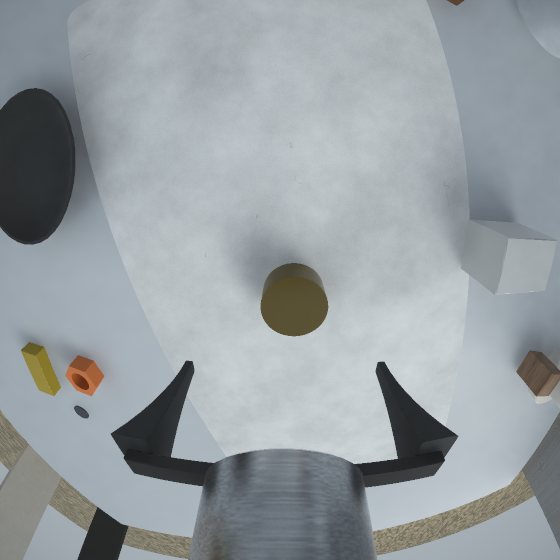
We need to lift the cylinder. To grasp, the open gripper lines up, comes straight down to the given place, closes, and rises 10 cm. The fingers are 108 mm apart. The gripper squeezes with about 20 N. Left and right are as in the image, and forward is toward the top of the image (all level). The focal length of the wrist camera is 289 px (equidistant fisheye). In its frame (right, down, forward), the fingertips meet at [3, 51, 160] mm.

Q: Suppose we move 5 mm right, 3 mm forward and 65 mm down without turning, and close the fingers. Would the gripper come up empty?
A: No.

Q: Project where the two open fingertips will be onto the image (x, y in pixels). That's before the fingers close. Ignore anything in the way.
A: [221, 308] and [361, 308]

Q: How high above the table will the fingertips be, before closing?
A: 9 mm
